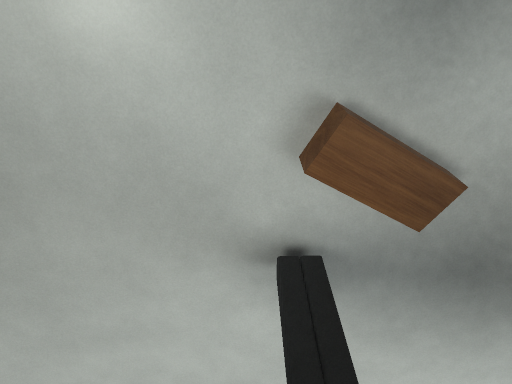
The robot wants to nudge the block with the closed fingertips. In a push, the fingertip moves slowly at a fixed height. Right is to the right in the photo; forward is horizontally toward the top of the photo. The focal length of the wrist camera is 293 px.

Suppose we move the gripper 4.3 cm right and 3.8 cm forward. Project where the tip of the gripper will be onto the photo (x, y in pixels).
(435, 182)

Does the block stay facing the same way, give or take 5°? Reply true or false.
false
